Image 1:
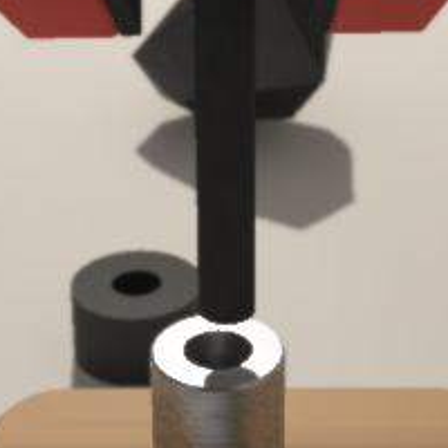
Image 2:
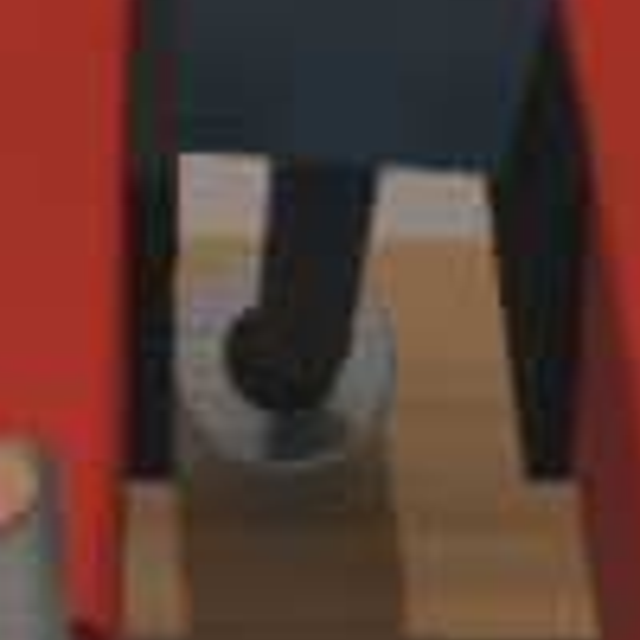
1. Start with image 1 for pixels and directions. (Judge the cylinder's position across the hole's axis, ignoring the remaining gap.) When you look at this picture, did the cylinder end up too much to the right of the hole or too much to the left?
right

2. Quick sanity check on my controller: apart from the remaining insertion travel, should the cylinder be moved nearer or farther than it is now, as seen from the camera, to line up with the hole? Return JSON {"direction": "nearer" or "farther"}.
{"direction": "farther"}

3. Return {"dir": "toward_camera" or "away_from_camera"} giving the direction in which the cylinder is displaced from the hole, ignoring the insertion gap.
{"dir": "toward_camera"}
